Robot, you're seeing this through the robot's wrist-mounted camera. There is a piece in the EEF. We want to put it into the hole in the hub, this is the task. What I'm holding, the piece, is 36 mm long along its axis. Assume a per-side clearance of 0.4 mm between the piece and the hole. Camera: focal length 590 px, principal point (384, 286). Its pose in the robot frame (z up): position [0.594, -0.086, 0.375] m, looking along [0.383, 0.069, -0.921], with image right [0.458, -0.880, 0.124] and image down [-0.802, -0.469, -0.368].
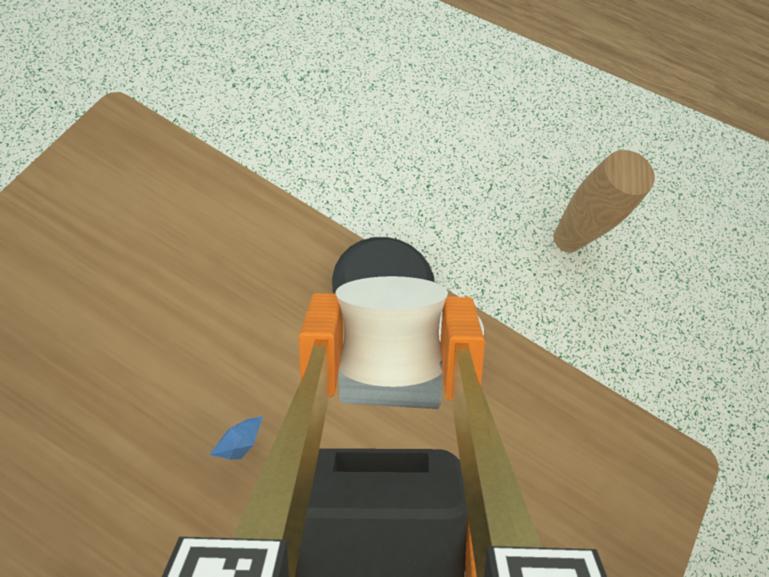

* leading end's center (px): (391, 398)
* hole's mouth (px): (381, 462)
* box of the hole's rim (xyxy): [332, 452, 429, 472]
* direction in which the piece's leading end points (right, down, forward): [0.00, 0.96, 0.29]
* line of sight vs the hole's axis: 55.3 degrees
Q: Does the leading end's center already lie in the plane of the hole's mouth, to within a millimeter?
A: no
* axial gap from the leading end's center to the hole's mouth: 0.0270 m
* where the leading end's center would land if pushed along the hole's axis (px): (391, 471)
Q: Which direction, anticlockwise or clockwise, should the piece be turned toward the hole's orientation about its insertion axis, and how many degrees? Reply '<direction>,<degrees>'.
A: anticlockwise,6.3
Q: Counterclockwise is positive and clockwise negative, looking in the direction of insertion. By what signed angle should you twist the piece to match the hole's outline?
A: +6.3°
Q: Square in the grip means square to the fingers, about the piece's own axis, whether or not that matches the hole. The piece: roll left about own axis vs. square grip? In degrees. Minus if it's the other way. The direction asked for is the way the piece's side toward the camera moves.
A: 6.4
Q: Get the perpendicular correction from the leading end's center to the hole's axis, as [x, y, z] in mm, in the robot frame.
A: [1.7, 4.2, -4.6]
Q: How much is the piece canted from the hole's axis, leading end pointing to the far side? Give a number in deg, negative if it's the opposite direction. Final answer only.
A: -1.1
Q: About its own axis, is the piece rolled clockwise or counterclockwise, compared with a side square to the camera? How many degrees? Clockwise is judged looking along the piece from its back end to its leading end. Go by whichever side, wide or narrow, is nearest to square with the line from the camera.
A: clockwise, 7.0 degrees
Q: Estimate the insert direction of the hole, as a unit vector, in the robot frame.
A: [-0.64, -0.43, -0.64]
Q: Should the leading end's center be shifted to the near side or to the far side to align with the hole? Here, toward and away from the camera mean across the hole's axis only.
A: far side
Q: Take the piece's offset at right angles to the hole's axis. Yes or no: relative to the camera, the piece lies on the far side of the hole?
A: No
